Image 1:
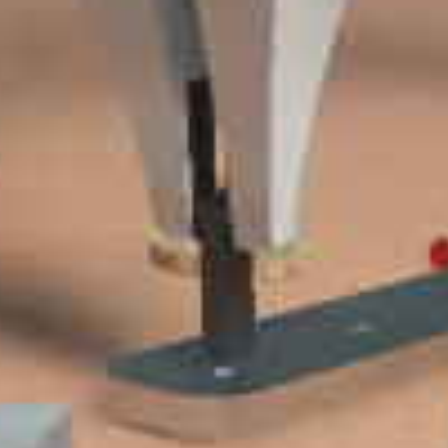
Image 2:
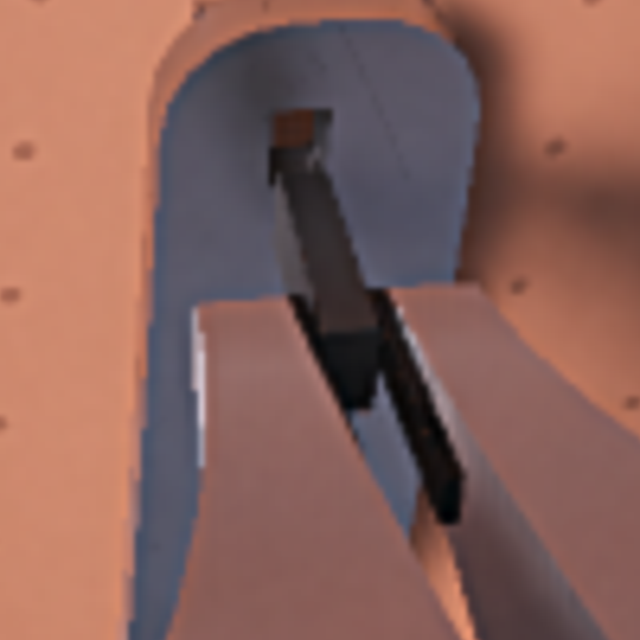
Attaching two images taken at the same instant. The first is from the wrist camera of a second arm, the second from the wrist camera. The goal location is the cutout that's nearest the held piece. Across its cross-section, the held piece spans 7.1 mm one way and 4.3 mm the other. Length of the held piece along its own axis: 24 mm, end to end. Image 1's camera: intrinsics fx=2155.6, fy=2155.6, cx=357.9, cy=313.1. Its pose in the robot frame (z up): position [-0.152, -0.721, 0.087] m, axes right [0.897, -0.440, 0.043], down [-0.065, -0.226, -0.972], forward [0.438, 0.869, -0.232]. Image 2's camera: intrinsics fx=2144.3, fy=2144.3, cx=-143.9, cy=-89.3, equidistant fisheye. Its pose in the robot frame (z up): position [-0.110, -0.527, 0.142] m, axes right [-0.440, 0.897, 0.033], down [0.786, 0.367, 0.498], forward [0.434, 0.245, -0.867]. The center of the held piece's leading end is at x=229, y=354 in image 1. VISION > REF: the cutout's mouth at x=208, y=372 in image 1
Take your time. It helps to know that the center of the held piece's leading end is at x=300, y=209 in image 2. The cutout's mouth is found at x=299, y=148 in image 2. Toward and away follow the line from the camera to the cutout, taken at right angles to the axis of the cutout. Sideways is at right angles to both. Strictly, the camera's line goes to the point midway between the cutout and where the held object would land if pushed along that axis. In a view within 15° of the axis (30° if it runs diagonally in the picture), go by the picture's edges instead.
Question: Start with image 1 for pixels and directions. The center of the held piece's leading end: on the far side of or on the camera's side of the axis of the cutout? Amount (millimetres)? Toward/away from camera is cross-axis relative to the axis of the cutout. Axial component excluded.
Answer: far side, 4 mm

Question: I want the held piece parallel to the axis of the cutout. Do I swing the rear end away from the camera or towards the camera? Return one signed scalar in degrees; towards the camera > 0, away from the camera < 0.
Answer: -10.1

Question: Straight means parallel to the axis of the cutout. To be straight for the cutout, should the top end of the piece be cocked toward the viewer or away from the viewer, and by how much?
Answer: Away from the viewer, 10.1°

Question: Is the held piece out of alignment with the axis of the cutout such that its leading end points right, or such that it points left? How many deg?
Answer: right, 3.0°

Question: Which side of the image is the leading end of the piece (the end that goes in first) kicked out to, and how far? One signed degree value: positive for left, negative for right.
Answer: -3.0°
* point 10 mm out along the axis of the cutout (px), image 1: x=210, y=304
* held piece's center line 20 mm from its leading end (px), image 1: x=225, y=224
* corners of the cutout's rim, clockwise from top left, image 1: x=178, y=374, x=212, y=364, x=238, y=371, x=204, y=381
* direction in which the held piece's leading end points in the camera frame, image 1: [0.00, 0.92, 0.40]
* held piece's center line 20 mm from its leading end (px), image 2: x=339, y=339
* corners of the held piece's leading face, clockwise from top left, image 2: x=276, y=171, x=329, y=169, x=324, y=246, x=272, y=248
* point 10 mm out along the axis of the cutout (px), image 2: x=325, y=225
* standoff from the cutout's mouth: 2 mm
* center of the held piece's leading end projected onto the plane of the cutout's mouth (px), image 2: x=296, y=195
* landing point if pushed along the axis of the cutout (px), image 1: x=229, y=366
